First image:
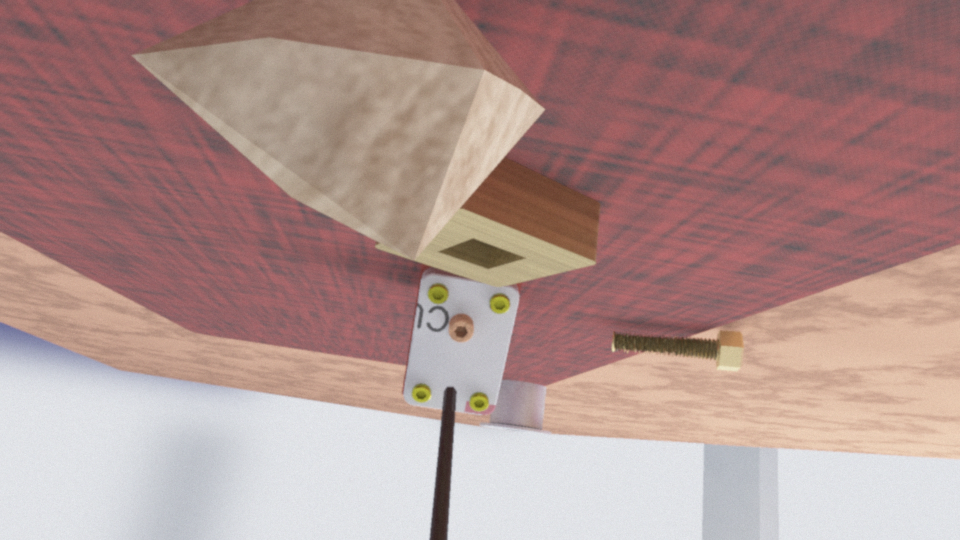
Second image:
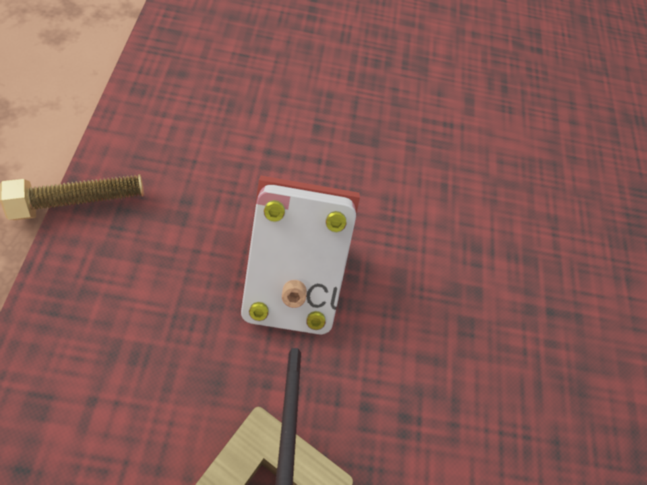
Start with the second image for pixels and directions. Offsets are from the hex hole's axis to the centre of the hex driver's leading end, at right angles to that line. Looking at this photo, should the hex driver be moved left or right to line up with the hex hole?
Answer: It should be moved left.

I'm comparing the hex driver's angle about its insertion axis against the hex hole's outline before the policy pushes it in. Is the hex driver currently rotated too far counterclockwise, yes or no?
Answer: Yes.

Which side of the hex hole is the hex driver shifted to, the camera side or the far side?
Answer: The camera side, 1 mm.
